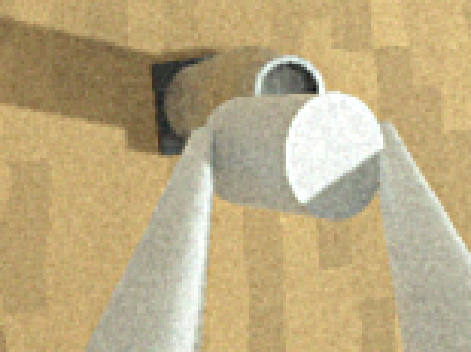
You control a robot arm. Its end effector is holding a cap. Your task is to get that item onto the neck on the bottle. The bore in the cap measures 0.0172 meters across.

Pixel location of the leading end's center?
(244,150)

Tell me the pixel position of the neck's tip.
(290,92)

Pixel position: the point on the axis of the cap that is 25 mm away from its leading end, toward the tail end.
(319,154)

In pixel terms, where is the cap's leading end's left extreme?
(197,151)

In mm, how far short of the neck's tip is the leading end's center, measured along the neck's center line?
Hard to tell from nearly end-on: roughly 2 to 22 mm. A look from the side would help.

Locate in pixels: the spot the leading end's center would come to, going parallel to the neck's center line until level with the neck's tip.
(234,148)

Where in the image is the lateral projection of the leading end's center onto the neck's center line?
(302,91)

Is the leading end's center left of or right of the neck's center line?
left

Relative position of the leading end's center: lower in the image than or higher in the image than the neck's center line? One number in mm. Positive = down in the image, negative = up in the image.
11

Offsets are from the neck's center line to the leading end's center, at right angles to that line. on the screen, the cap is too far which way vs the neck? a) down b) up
a

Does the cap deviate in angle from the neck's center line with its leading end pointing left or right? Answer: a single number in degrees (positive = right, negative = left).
-18

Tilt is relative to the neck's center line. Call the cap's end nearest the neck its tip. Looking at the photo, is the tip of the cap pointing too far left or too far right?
It's pointing too far left.
